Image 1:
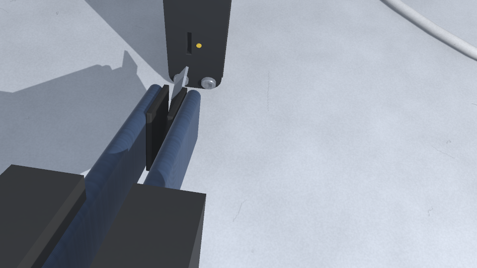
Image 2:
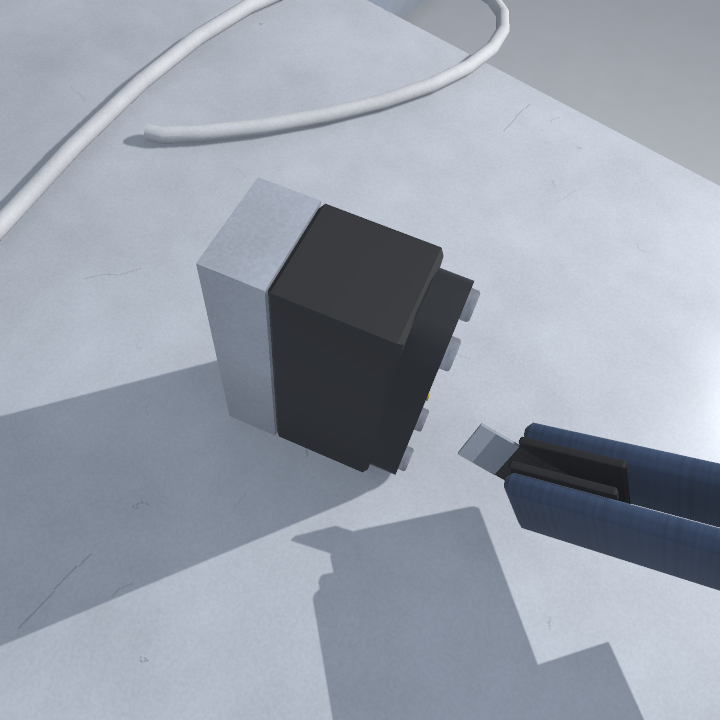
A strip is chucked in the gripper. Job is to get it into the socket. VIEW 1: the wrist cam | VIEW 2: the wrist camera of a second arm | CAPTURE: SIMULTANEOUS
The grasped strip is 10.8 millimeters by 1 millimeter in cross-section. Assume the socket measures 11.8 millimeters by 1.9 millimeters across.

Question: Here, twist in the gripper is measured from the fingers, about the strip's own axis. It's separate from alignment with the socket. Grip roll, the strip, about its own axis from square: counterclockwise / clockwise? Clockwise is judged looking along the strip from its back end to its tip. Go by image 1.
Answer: clockwise
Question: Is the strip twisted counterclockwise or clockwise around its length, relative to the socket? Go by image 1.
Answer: clockwise
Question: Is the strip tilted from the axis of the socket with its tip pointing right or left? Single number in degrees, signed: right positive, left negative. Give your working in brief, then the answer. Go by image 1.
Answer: Tip at [182, 72]
10 mm back along its center line: [176, 95]
If it were straight, that would be at [178, 93]
The difference has a component of 1.0 px left
At about 2.75 px/mm, that's 1.0 / 2.75 = 0.4 mm
Its back end leans asin(0.4 / 10) = 2° that way, so its tip points right
Answer: 2
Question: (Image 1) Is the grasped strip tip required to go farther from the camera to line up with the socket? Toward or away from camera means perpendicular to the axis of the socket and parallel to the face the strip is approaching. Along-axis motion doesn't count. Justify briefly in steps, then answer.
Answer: Image 1: tip at [182, 72], socket at [188, 43]
Image 2: tip at [469, 438], socket at [421, 410]
Let g be the gap along the axis, d the offset away from image 1's camera, and s the offset to the right in image 1
s ≈ -0.4 mm
In image 1 it looks 10.9 mm out along the axis: 0.73 g + 0.69 d = 10.9
In image 2 it looks 12.7 mm out along the axis: 1.0 g = 12.7
Solving: g = 12.7 mm, d = 2.4 mm
Answer: no
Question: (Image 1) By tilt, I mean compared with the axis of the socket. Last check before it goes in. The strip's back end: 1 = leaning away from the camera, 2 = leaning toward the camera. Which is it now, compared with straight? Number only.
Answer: 1
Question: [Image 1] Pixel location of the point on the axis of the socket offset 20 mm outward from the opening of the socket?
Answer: [181, 83]
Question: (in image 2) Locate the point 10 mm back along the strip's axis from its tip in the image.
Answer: [506, 460]
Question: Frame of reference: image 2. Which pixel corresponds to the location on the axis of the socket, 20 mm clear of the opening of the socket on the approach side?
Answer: [502, 444]
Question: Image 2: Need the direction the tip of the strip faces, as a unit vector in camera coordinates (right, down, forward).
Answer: [-0.87, -0.50, 0.00]
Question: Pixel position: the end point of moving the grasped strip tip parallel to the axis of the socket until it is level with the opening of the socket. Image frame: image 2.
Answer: [418, 417]
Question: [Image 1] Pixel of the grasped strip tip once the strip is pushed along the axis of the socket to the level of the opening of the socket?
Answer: [186, 48]
